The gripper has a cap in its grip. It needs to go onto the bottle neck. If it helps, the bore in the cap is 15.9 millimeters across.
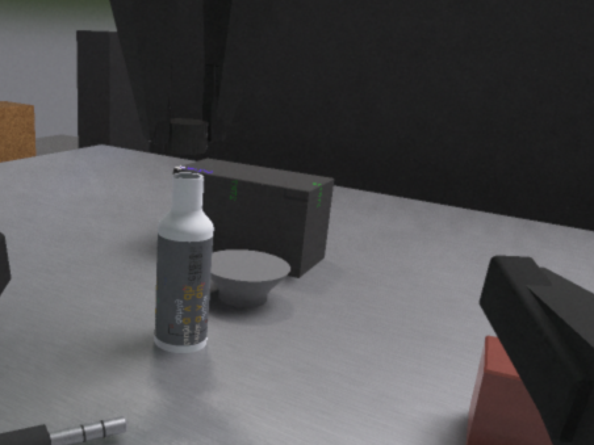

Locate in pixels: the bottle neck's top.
x=188, y=175
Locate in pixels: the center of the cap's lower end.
x=184, y=150
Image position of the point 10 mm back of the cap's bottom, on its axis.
x=185, y=128
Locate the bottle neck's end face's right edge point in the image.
x=203, y=176
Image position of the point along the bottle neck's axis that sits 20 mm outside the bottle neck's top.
x=189, y=132
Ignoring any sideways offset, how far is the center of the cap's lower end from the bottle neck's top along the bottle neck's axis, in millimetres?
11.7 mm
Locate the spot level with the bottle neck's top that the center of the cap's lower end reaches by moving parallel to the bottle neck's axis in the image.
x=183, y=175
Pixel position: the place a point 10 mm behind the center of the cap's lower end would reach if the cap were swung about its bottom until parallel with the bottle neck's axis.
x=185, y=128
